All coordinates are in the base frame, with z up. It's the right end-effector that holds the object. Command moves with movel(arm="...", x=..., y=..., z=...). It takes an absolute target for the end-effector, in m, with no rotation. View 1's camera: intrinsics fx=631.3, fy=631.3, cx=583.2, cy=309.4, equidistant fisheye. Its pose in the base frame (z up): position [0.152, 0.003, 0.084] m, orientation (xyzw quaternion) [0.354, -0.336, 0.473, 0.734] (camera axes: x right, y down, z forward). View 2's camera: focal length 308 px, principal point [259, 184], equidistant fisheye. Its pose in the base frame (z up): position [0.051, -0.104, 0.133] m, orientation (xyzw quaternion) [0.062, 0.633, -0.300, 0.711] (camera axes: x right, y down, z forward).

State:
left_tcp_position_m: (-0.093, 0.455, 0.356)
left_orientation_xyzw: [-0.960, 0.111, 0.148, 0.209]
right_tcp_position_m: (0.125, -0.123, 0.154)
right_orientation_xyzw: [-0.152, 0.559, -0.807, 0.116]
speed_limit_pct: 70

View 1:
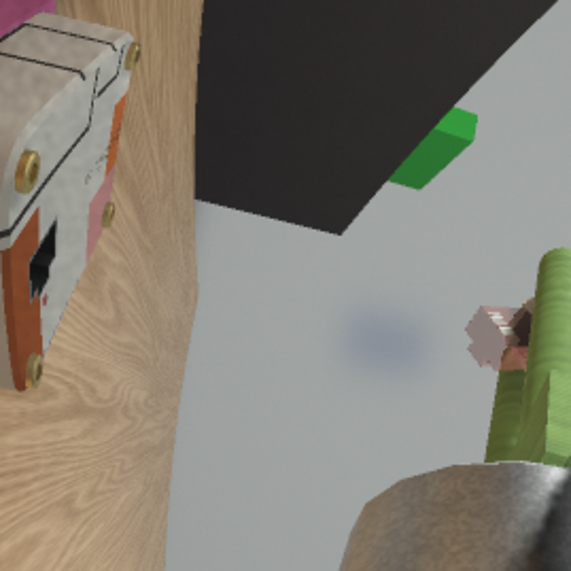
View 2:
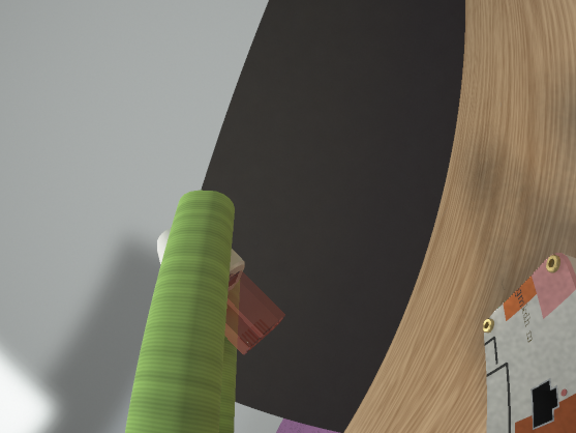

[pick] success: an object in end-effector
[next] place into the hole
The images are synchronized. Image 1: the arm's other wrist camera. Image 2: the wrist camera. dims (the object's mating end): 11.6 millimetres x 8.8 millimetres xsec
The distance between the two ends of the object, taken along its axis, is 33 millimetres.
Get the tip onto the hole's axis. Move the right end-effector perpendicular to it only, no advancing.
movel(arm="right", x=0.123, y=-0.118, z=0.154)
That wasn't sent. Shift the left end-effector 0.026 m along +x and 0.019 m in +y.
movel(arm="left", x=-0.067, y=0.474, z=0.356)
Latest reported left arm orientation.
[-0.960, 0.111, 0.148, 0.209]
